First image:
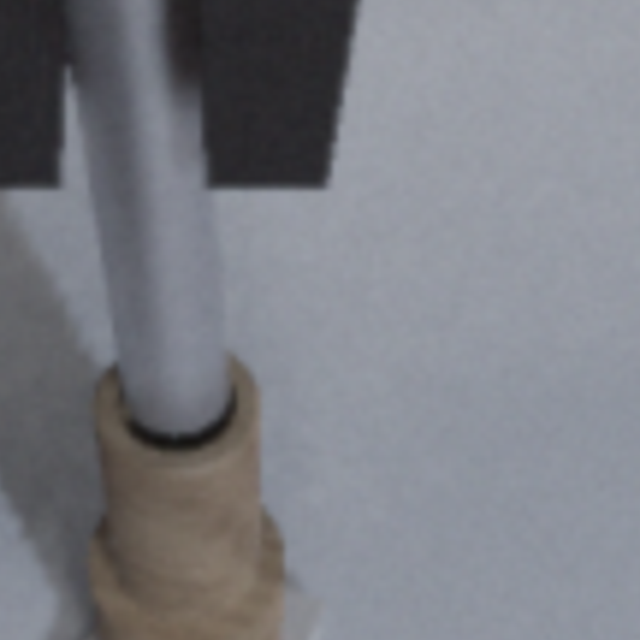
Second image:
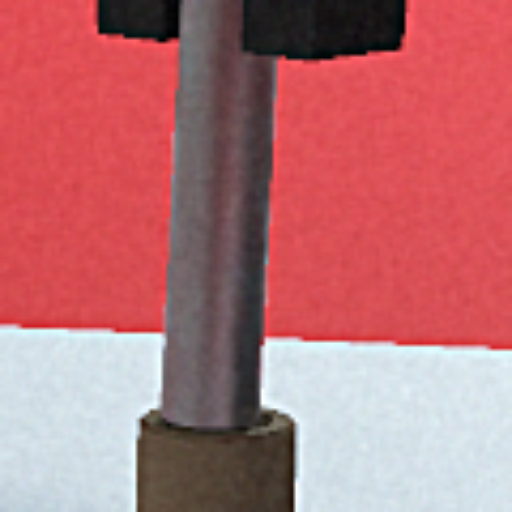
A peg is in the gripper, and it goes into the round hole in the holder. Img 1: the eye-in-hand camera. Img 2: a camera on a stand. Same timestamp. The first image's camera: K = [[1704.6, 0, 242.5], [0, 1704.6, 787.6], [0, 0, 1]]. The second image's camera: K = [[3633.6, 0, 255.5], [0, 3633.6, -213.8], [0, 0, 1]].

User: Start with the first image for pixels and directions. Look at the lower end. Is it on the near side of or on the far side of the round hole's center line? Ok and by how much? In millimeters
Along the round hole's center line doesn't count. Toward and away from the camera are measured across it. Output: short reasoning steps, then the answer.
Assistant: The first image: lower end at (177, 389), round hole at (177, 402)
The second image: lower end at (209, 416), round hole at (217, 418)
Let g be the gap along the axis, d the offset away from the first image's camera, and s the offset to the right in the first image
s ≈ 0.1 mm
In the first image it looks 0.8 mm out along the axis: 0.58 g + 0.82 d = 0.8
In the second image it looks 0.1 mm out along the axis: 0.97 g - 0.18 d + 0.13 s = 0.1
Solving: g = 0.2 mm, d = 0.8 mm
=> 0.8 mm to the far side

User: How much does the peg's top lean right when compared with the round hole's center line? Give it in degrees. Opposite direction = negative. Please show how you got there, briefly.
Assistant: Lower end at (177, 389)
30 mm back along its center line: (134, 20)
If it were straight, that would be at (155, 19)
The difference has a component of 21.0 px left
At about 20.57 px/mm, that's 21.0 / 20.57 = 1.0 mm
Its top leans asin(1.0 / 30) = 2° that way, so its lower end points right
=> -2
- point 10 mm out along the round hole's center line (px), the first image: (171, 302)
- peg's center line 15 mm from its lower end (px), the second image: (220, 202)
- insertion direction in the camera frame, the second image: [-0.02, 1.00, 0.05]
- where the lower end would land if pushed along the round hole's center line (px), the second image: (209, 420)
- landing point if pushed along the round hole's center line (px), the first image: (177, 391)

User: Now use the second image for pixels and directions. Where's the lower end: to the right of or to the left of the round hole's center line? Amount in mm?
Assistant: 0.5 mm left

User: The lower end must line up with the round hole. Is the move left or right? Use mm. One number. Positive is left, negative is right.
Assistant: -0.5
